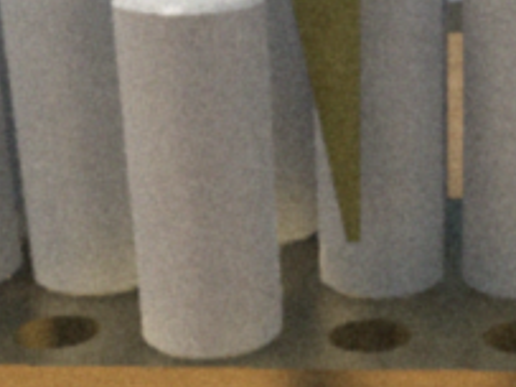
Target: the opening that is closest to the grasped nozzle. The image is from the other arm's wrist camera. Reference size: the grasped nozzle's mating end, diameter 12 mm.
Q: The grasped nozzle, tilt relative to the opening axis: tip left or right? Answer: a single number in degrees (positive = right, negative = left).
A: 5

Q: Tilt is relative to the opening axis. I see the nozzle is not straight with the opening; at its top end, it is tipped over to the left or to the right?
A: It is tipped to the left.

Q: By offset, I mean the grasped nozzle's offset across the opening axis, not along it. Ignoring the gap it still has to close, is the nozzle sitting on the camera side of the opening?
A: No

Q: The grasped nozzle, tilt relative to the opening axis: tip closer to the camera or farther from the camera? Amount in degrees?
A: 3° closer

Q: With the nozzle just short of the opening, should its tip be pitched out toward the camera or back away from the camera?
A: Back away from the camera

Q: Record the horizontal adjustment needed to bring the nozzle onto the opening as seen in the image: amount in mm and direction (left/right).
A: 2 mm right

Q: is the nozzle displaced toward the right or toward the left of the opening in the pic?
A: toward the left

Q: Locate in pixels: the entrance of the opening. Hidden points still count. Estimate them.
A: (370, 335)

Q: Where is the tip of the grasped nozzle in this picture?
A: (353, 241)

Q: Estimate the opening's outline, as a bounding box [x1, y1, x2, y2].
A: [327, 318, 412, 353]

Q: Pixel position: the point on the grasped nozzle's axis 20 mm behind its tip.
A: (339, 117)

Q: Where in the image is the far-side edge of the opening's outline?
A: (369, 318)

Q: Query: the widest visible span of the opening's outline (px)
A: 85

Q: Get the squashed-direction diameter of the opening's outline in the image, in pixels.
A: 34

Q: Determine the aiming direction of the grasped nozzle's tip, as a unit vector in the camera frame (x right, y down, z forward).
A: [0.07, 0.94, 0.34]

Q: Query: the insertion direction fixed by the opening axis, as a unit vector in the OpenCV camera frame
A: [-0.02, 0.92, 0.38]

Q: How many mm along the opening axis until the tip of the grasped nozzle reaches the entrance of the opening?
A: 14 mm

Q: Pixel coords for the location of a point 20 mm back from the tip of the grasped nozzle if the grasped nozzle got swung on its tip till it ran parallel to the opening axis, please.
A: (349, 118)

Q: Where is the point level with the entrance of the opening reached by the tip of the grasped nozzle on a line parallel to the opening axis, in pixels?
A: (356, 322)

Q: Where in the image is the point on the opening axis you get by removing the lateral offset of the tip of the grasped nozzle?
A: (367, 252)
